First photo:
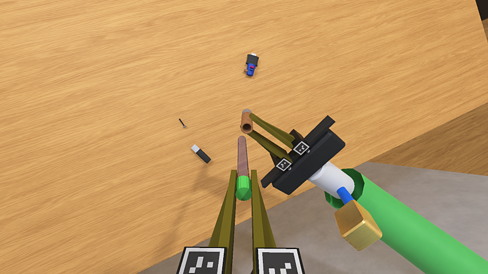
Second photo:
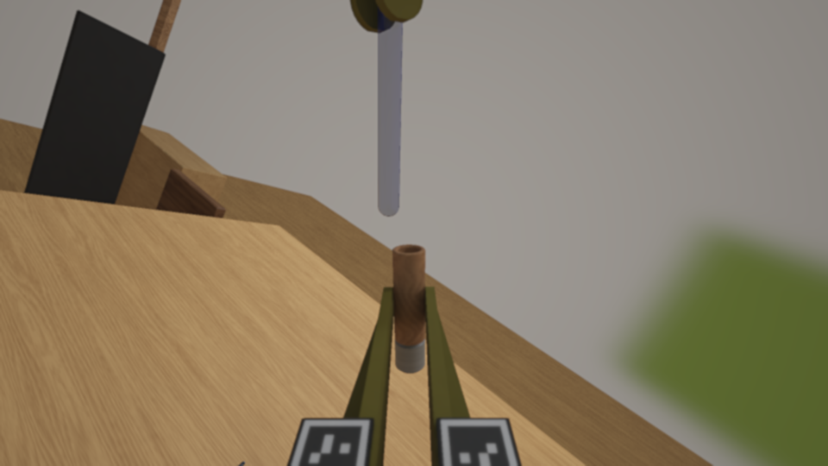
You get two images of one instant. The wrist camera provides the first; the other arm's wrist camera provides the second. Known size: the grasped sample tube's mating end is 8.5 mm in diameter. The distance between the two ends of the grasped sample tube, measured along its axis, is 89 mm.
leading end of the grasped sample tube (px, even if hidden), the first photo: (241, 138)
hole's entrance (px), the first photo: (246, 128)
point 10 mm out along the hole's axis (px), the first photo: (246, 131)
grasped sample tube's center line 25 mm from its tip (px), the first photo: (242, 148)
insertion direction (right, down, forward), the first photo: [0.02, -0.41, 0.91]
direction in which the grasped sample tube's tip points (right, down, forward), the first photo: [-0.02, -0.40, 0.92]
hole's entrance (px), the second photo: (408, 248)
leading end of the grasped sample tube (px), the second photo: (388, 216)
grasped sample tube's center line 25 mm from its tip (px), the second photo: (389, 151)
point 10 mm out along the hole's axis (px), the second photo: (408, 225)
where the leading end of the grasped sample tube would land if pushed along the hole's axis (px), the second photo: (389, 248)
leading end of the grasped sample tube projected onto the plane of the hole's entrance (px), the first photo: (242, 133)
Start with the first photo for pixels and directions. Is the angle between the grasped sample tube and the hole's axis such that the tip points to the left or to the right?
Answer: left
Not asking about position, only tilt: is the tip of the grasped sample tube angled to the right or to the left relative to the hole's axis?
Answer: left
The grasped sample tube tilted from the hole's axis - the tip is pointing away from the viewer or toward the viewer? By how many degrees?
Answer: away, 1°
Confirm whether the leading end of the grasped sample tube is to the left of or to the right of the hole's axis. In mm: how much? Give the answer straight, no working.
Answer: left, 5.0 mm
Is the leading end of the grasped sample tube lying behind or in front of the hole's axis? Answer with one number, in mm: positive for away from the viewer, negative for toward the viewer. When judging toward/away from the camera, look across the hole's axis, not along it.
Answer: 6.2
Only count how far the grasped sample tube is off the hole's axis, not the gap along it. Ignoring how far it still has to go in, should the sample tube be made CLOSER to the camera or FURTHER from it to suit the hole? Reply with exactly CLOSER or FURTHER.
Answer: CLOSER
